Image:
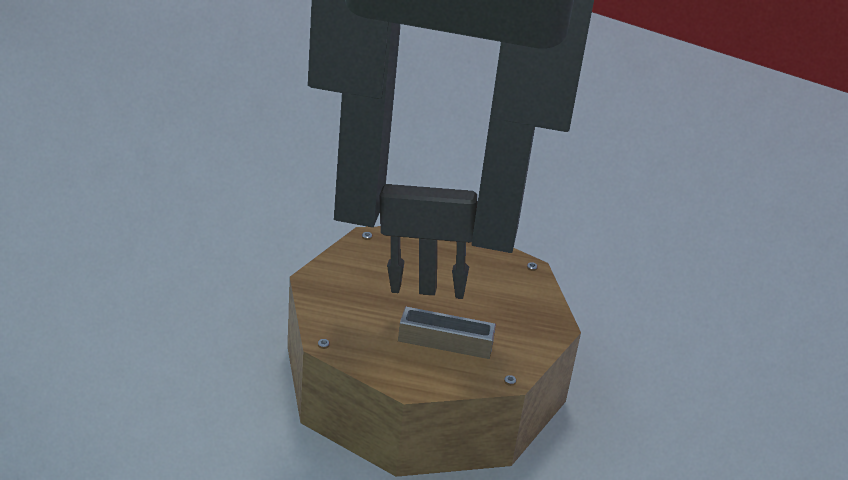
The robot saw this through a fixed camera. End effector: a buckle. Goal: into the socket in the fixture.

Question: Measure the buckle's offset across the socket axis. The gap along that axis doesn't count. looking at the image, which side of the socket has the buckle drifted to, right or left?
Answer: left

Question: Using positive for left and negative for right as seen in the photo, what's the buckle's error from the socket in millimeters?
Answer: +8.5 mm

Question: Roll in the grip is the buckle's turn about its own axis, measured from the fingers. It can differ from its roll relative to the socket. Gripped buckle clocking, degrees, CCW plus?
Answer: +2°

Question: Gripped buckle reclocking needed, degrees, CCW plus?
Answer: -2°

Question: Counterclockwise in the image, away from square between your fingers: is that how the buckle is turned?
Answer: Yes

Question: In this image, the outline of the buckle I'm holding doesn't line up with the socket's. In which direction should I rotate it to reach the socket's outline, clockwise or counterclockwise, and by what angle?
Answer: Clockwise, 2°.

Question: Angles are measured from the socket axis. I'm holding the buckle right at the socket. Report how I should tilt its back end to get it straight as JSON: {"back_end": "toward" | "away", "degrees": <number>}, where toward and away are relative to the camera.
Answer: {"back_end": "toward", "degrees": 2}

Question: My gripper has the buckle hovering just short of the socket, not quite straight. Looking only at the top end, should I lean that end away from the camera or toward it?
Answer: Toward the camera.

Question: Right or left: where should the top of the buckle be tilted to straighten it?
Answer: right

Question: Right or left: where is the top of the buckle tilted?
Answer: left

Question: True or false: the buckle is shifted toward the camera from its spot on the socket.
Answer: False
